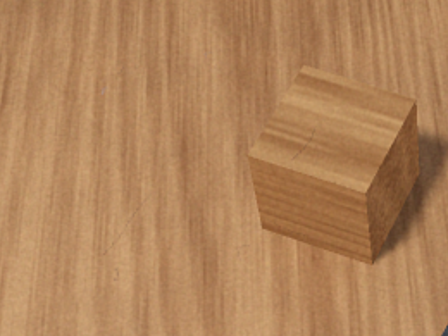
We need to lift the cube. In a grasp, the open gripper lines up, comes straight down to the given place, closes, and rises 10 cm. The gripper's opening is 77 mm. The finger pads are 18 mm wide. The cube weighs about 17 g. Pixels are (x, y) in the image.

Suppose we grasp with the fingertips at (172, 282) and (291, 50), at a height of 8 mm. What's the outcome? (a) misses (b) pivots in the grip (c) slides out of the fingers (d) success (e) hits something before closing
a
